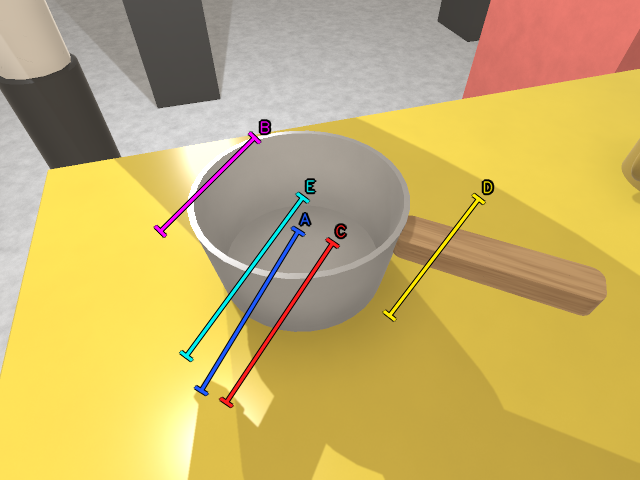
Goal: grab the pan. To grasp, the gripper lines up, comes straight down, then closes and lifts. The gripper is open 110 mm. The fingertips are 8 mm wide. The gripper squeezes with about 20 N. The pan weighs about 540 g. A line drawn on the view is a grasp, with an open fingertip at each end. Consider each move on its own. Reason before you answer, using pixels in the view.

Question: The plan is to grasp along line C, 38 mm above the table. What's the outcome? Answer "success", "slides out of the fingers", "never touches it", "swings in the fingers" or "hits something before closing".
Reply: Open fingertips: [226, 402] and [332, 243]
Way in: clear.
The fingers overlap it by 28 mm from their tips.
Width at the pads: 10 mm
Once gripped, the pads press on it about 20° from head-on.
Weight: about 540 g
Center of mass: [309, 238], 61 mm horizontally from the middle of where it's gripped
That's more twist than the pads can resist.
Answer: swings in the fingers

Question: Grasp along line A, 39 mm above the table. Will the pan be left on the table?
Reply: Open fingertips: [201, 390] and [298, 231]
Way in: clear.
The fingers overlap it by 27 mm from their tips.
Width at the pads: 6 mm
Once gripped, the pads press on it about 5° from head-on.
Weight: about 540 g
Center of mass: [309, 238], 62 mm horizontally from the middle of where it's gripped
The pads can hold that.
Answer: No.
